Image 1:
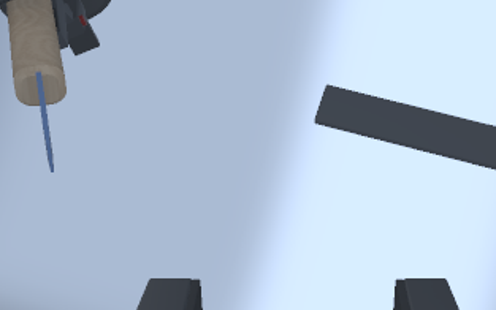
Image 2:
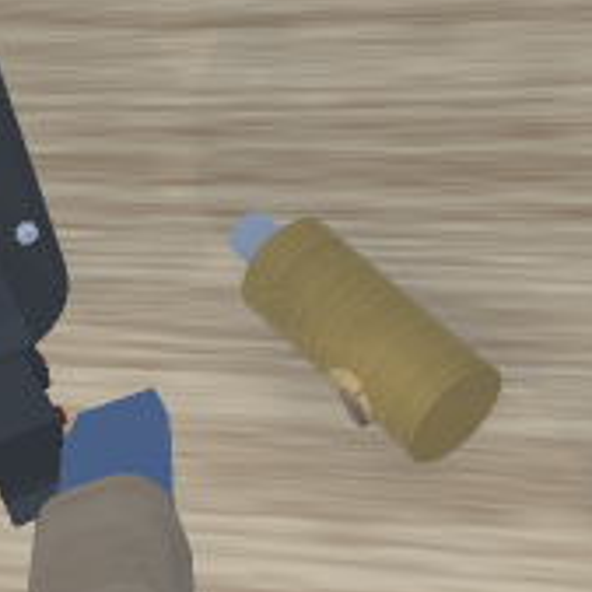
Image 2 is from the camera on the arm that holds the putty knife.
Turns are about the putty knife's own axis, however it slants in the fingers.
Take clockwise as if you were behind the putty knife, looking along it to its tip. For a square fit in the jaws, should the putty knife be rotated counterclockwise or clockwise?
Clockwise

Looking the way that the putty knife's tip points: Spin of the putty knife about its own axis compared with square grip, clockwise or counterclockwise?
Counterclockwise

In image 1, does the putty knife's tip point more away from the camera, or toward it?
Toward
